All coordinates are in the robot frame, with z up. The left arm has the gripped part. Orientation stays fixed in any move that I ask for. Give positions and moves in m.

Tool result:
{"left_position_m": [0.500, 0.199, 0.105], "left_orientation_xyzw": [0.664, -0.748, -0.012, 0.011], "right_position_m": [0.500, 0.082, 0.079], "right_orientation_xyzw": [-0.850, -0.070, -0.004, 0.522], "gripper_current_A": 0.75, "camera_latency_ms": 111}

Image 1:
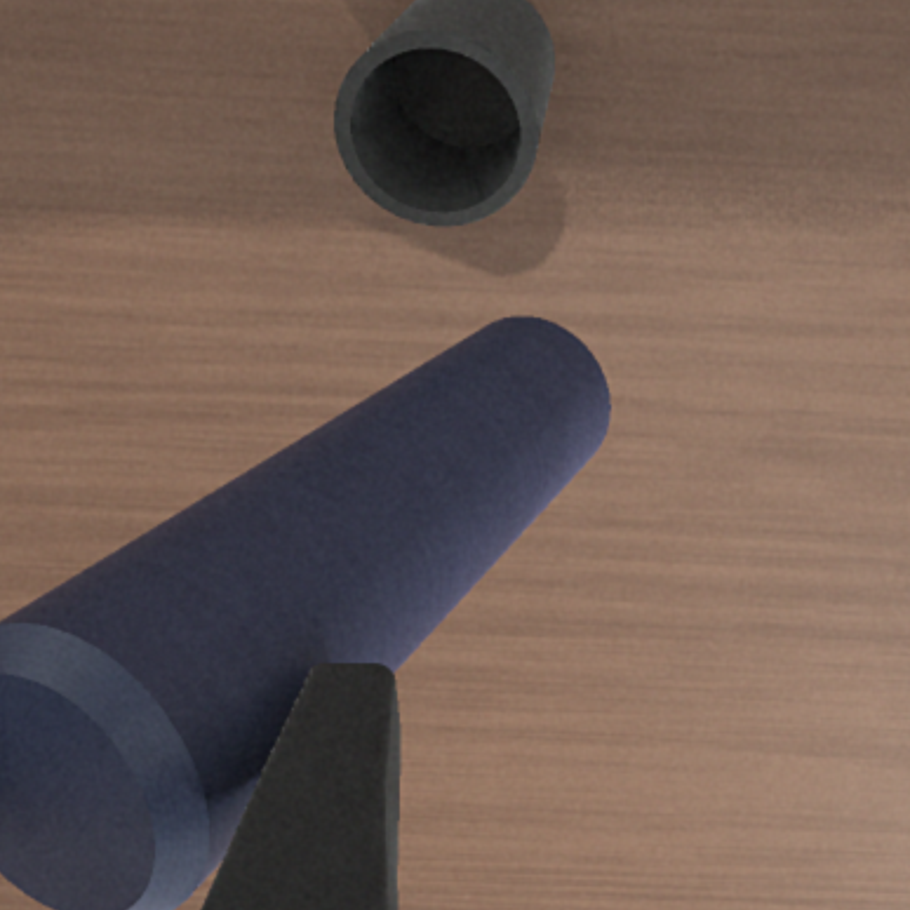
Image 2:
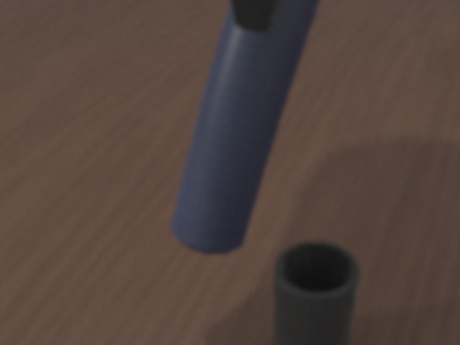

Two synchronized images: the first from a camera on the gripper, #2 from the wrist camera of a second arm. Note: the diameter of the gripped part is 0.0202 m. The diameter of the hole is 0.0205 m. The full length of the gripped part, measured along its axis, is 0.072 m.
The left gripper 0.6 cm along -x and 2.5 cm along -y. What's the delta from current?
[-0.006, -0.025, 0.000]
